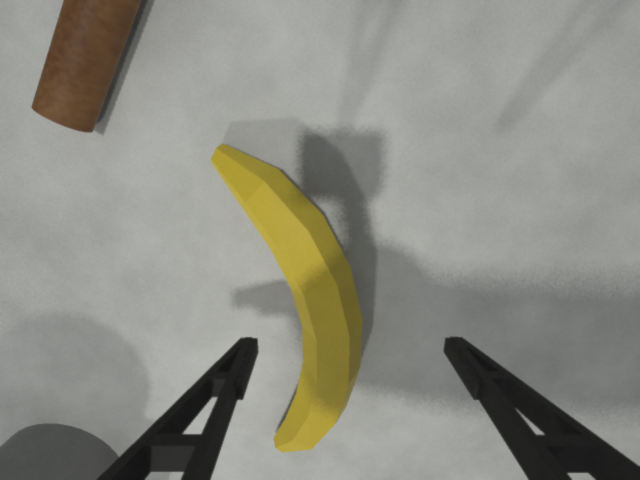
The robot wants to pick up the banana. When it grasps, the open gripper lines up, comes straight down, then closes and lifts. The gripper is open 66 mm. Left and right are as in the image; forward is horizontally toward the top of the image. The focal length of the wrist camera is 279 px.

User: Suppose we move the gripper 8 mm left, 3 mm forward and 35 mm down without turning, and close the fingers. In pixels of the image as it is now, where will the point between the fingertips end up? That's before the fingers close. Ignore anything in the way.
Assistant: (326, 291)

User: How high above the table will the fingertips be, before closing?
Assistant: 27 mm

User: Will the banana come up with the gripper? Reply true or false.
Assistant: false
